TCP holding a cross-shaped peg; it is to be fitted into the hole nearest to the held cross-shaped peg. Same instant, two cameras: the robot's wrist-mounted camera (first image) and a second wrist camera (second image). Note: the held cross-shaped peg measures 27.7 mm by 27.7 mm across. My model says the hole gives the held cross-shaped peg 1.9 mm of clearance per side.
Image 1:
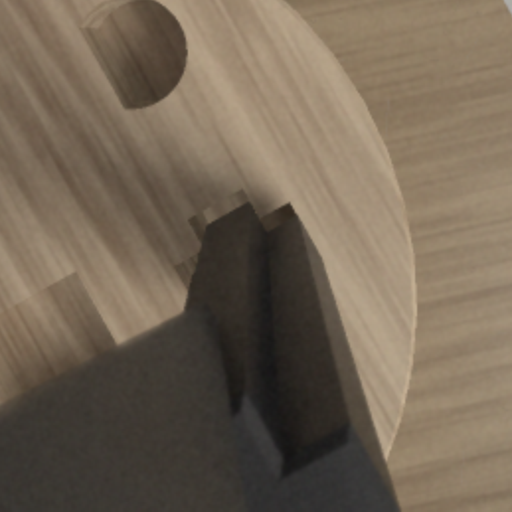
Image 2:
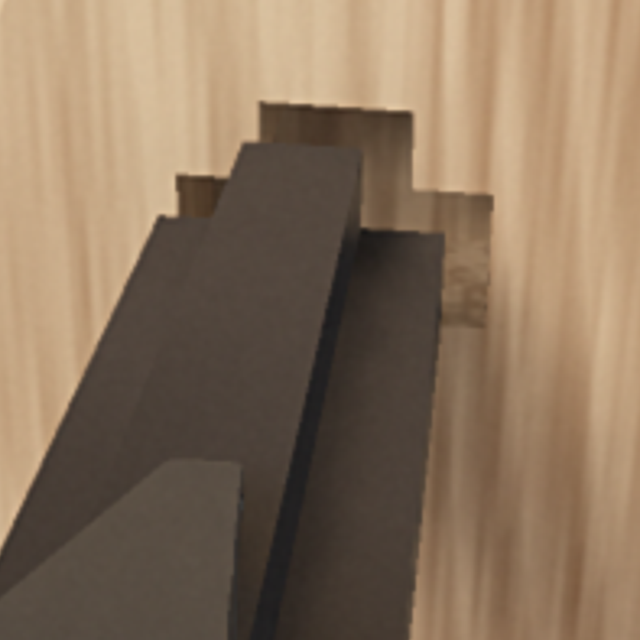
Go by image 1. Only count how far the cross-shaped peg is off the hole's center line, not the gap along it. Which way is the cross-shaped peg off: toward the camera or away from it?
Toward the camera, 1.1 mm.
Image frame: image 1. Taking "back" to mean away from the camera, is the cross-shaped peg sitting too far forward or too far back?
too far forward
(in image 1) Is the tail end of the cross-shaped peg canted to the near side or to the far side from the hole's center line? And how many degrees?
0°
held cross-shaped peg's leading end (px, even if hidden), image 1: [257, 263]
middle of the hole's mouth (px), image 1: [247, 261]
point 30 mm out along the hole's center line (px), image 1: [246, 313]
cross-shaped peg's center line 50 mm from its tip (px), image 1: [259, 370]
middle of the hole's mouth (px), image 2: [334, 252]
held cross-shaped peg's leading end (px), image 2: [303, 270]
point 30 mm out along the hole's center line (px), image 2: [298, 403]
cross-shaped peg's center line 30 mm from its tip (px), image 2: [260, 429]
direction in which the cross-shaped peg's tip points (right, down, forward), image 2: [0.00, -0.47, 0.88]
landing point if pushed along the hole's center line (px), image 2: [308, 250]
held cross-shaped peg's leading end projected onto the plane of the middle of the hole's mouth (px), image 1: [257, 257]
